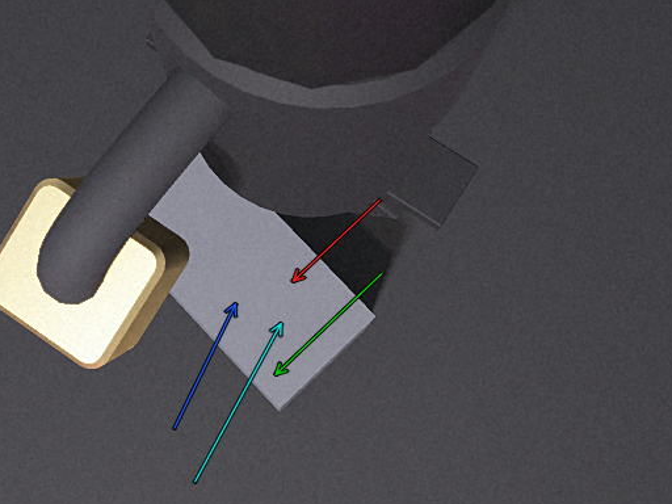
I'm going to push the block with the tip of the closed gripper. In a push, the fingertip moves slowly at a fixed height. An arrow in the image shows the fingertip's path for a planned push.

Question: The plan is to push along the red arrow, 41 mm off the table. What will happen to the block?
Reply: It slides, and turns clockwise by about 20° (seen from above).
